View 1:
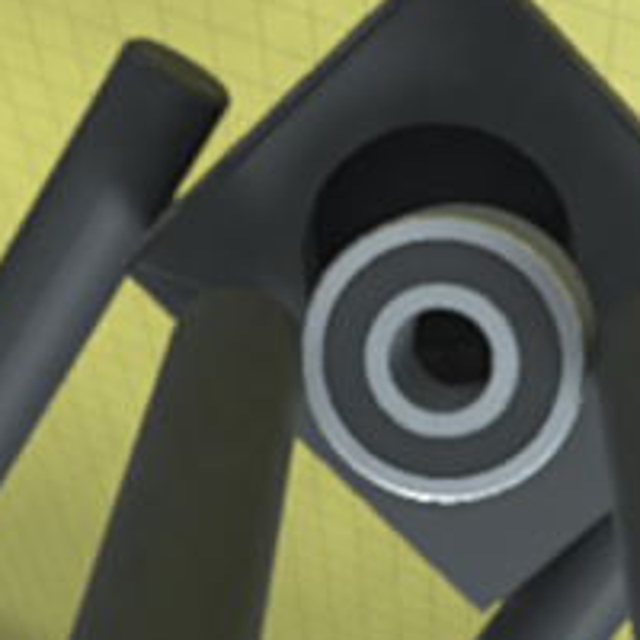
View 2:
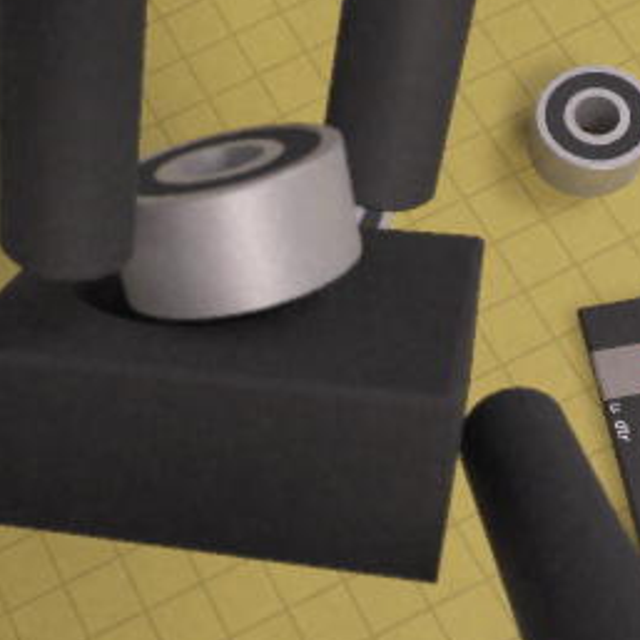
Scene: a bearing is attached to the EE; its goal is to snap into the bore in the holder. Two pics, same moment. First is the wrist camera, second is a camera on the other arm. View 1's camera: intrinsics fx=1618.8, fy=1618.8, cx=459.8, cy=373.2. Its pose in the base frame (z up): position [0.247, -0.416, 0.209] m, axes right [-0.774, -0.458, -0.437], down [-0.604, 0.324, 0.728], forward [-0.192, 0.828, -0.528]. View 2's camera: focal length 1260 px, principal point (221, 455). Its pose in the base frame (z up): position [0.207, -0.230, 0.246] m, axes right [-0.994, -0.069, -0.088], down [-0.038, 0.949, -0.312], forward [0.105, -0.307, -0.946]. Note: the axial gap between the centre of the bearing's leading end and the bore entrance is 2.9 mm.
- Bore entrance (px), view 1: (438, 258)
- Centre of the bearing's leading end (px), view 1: (462, 339)
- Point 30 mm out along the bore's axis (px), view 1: (431, 361)
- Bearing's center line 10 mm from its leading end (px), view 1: (444, 357)
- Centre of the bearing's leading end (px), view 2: (243, 269)
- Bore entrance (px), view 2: (190, 278)
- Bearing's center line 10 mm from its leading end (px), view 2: (222, 178)
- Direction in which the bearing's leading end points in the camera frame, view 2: [0.22, 0.87, 0.45]
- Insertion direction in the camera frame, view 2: [0.00, 0.87, 0.50]
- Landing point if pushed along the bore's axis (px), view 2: (242, 294)
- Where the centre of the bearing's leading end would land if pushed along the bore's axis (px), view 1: (462, 330)
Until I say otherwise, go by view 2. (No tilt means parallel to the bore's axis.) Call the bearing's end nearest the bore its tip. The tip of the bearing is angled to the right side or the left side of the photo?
It is angled to the right side.
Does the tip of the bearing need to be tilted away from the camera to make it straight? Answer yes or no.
yes
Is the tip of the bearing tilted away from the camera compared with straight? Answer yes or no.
no
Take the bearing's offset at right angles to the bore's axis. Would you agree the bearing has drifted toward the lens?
Yes
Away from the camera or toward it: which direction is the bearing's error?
Toward the camera.
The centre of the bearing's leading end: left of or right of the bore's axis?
Right
